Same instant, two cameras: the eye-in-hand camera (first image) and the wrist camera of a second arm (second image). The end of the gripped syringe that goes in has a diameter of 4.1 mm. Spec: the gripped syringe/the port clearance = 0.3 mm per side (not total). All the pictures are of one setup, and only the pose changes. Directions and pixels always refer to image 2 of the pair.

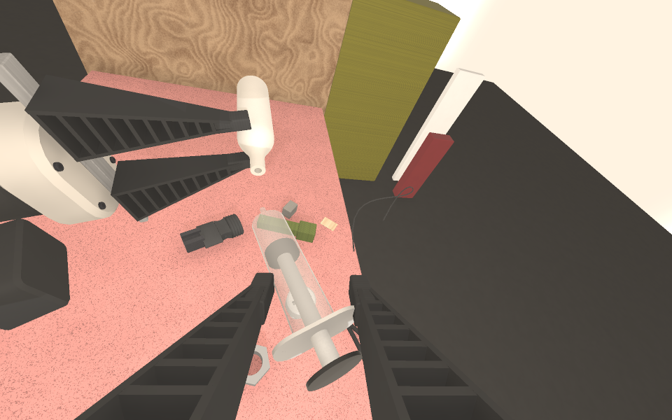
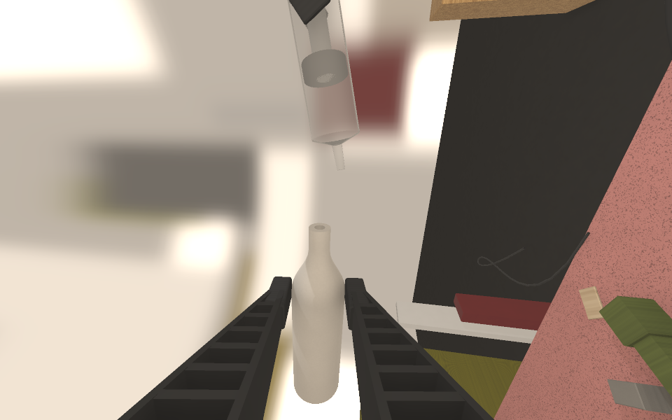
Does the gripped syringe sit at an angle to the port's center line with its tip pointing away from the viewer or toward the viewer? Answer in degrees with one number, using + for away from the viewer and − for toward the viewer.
-14
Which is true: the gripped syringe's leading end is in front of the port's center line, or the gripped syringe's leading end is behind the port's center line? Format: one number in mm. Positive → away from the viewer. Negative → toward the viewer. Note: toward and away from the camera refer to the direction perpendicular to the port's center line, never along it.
0.4
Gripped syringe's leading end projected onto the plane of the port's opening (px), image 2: (337, 227)

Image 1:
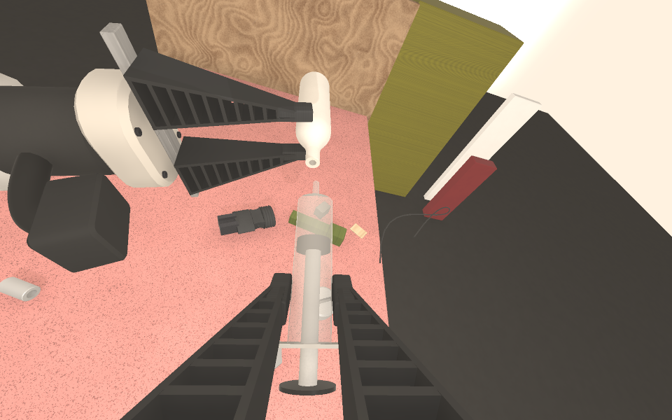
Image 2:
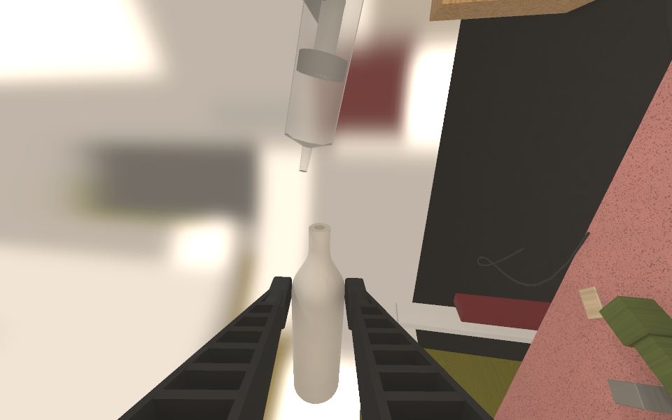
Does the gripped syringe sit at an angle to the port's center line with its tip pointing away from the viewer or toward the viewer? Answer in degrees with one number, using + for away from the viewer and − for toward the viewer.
2
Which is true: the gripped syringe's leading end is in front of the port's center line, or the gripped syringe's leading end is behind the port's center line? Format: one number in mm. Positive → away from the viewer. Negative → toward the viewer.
2.6
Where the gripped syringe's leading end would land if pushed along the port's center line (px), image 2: (303, 224)

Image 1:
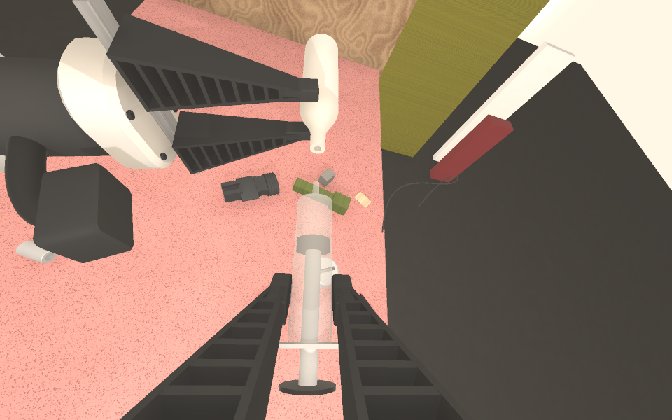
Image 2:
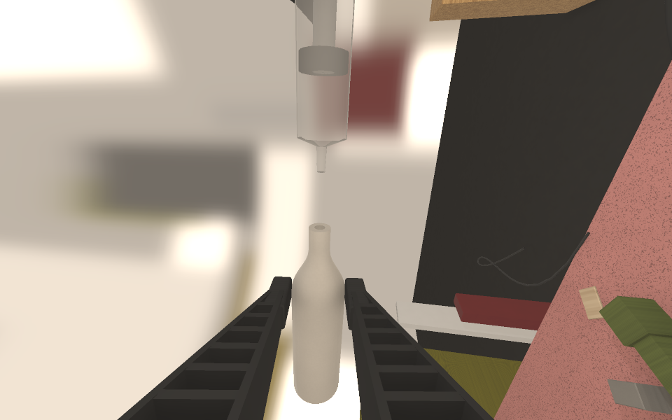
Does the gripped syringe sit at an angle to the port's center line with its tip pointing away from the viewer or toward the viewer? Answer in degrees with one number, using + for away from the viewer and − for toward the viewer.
0
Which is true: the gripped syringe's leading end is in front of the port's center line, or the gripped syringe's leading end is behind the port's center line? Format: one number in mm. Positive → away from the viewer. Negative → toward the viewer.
0.0
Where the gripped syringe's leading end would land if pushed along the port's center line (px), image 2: (319, 227)

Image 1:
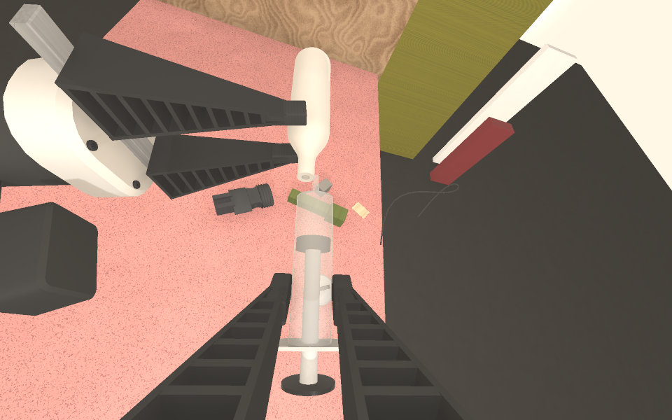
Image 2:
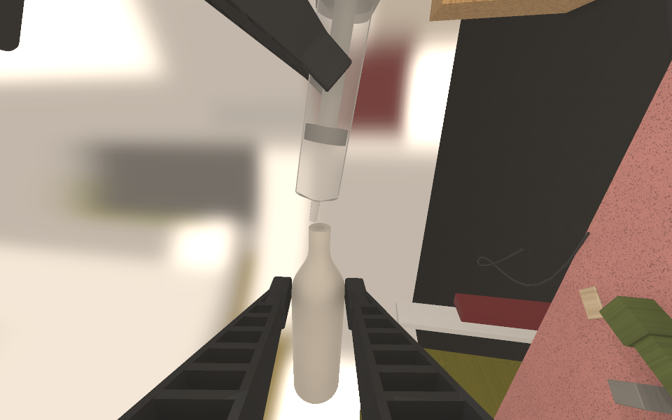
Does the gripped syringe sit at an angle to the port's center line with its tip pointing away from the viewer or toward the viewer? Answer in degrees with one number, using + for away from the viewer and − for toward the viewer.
0
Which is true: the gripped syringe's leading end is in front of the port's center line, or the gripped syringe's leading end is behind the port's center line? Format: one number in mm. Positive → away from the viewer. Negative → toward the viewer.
5.8
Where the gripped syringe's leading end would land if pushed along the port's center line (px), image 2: (312, 222)

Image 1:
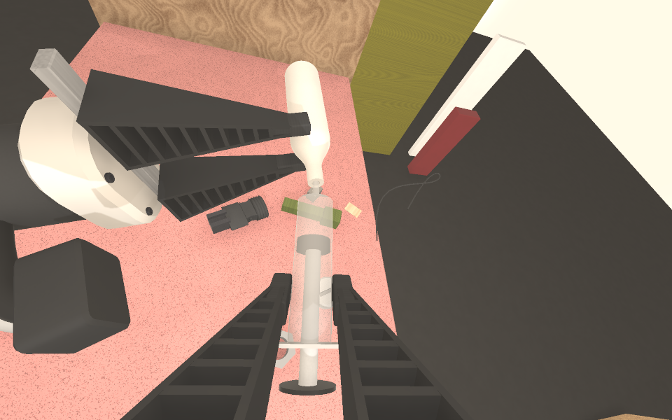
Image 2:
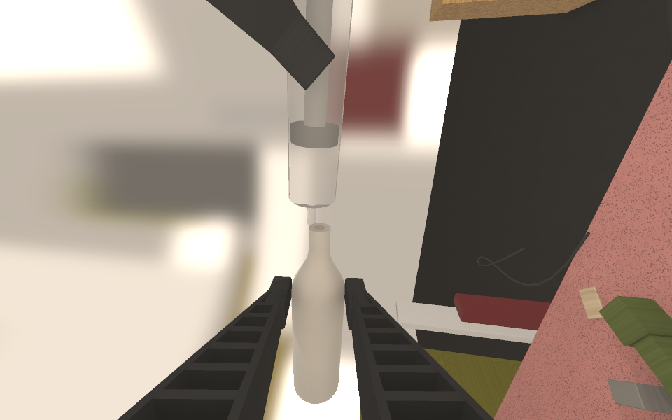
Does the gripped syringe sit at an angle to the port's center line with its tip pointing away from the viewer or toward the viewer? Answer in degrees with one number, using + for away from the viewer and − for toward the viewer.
8
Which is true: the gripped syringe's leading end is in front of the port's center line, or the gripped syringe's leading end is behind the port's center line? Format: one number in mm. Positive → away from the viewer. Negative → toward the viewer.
-0.1
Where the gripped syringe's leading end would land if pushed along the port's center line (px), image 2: (311, 227)
